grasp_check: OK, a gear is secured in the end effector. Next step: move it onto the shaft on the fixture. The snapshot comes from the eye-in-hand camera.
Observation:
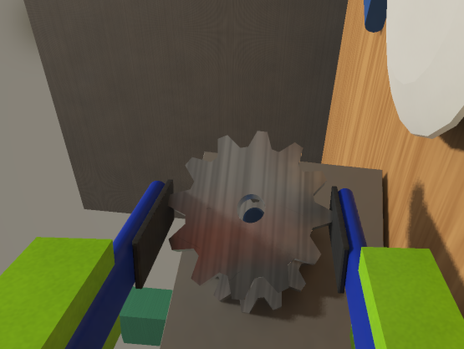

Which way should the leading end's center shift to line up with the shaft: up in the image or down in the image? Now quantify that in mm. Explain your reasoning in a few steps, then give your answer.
Leading end at (252, 212), shaft at (254, 218)
Gap along the axis ≈ 2.8 mm
Pushed straight on, it lands at (252, 214)
Its miss has a component of 3.4 px up in the image
Scale that way ≈ 3.3 px/mm
Offset = 3.4 / 3.3 = 1.0 mm
=> 1.0 mm down
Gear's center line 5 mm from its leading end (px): (251, 209)
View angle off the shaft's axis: 15°
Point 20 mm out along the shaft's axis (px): (251, 198)
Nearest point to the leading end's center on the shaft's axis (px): (254, 215)
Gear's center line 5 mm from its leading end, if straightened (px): (251, 207)
